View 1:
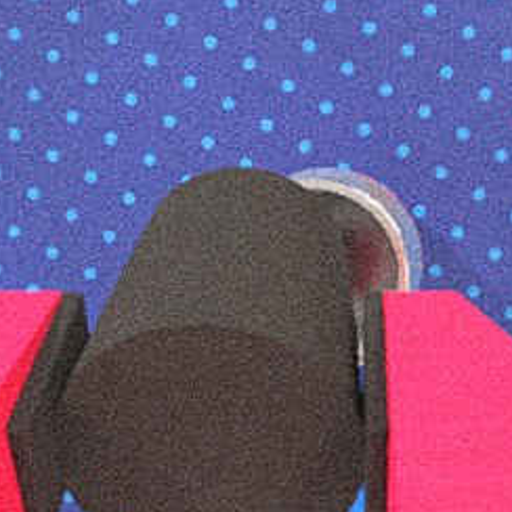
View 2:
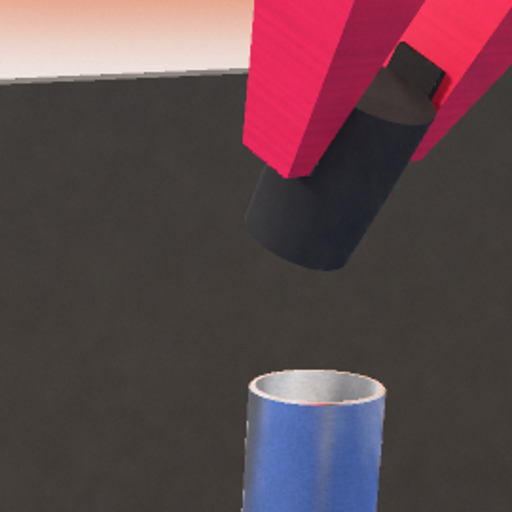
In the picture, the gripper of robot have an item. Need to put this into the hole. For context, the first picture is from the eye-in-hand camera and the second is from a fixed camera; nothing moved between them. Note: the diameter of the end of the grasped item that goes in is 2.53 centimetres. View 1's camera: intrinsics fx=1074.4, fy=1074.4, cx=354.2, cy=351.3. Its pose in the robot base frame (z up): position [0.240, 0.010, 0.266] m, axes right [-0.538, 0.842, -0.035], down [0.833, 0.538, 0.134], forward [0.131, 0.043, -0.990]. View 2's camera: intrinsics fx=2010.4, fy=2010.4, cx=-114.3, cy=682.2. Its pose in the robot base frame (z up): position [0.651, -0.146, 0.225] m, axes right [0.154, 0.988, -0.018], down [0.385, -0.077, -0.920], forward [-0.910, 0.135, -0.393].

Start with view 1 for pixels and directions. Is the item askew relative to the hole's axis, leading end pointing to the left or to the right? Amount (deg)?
Left, 1.8°

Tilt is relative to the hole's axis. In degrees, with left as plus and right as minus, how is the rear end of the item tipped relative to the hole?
-1.8°

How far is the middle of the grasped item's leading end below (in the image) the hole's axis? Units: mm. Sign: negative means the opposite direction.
-4.2

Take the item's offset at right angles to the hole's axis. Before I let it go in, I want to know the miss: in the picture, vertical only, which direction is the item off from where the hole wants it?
Up

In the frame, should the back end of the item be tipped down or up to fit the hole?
up

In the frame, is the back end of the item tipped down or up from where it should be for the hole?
down

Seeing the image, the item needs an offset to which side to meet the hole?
The right
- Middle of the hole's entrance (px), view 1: [308, 280]
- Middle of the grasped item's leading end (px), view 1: [244, 261]
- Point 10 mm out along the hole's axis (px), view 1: [303, 285]
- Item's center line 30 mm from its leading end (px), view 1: [216, 425]
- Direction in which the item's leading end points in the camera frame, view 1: [0.00, -0.56, 0.83]
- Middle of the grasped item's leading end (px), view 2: [295, 238]
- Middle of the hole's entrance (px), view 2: [317, 386]
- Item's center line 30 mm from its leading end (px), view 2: [362, 107]
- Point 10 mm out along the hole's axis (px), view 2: [320, 339]
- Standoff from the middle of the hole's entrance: 31.0 mm
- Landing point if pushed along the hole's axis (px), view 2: [286, 386]
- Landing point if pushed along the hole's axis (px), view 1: [274, 250]
